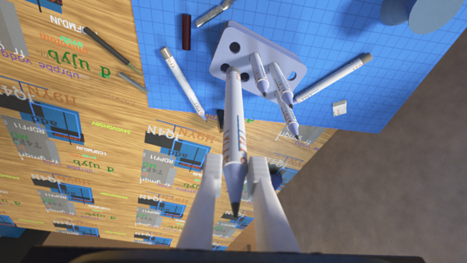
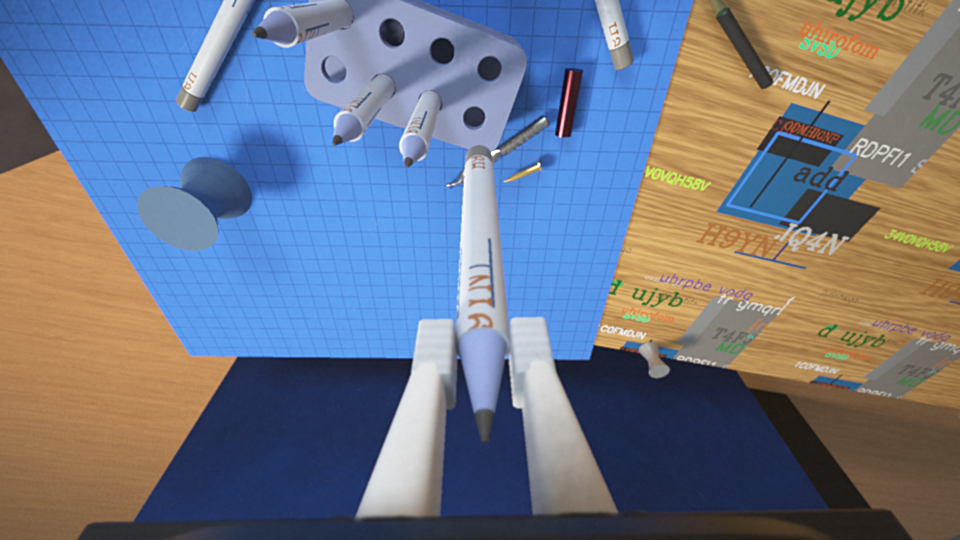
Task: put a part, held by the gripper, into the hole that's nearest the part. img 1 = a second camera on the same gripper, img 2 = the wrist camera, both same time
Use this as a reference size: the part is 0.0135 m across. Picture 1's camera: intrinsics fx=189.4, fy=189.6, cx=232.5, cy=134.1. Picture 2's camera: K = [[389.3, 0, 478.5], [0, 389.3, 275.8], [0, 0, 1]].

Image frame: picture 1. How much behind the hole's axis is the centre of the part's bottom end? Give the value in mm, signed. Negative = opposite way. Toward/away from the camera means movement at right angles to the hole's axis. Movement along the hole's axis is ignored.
1.5
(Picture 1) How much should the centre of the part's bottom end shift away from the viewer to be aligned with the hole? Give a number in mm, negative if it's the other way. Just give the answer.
-1.5
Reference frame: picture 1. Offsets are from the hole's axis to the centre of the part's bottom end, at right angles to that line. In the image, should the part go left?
No
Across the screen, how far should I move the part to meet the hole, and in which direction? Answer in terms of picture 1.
2.4 mm to the right
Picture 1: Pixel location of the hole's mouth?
(234, 48)
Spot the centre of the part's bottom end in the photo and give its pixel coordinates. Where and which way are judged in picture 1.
(233, 72)
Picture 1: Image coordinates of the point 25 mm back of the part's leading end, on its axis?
(233, 82)
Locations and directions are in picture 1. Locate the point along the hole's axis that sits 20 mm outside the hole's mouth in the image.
(234, 52)
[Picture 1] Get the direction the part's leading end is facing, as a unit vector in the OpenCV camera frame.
[-0.01, -0.64, 0.77]
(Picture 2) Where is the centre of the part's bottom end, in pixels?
(478, 157)
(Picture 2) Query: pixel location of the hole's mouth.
(474, 118)
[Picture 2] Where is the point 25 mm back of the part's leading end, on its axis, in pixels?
(479, 178)
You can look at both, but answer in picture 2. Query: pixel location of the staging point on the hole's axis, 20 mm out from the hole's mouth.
(474, 127)
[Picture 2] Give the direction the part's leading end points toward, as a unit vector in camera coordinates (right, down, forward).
[-0.01, -0.60, 0.80]
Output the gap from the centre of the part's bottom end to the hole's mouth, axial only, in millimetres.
76.3
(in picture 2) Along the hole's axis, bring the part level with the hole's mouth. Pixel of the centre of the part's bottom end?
(478, 115)
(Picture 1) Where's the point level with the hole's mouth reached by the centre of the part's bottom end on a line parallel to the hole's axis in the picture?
(232, 49)
